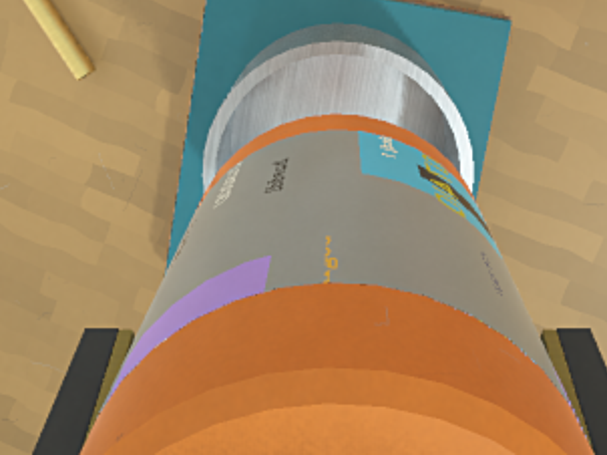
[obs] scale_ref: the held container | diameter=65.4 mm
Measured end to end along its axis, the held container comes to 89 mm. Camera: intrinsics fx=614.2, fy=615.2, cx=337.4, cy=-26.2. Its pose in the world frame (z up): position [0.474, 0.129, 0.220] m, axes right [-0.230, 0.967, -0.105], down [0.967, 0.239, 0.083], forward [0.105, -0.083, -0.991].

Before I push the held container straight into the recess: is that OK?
Yes. It's lined up and straight, so guide it straight in.
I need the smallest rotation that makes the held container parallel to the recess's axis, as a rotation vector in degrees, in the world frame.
[0, 0, 0]
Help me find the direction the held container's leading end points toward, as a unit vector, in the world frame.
[0.00, -0.10, -0.99]
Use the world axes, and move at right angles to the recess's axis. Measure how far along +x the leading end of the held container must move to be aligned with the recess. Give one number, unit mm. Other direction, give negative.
+0.7
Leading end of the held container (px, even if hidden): (338, 253)
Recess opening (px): (338, 174)
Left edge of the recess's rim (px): (215, 174)
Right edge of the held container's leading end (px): (476, 253)
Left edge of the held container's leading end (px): (200, 253)
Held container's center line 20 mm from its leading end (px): (338, 312)
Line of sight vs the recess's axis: 23.9°
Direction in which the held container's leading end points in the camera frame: [0.00, -0.11, 0.99]
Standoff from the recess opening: 42.7 mm
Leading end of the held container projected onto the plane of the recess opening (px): (338, 172)
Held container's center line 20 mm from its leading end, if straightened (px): (338, 311)
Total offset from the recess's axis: 0.7 mm
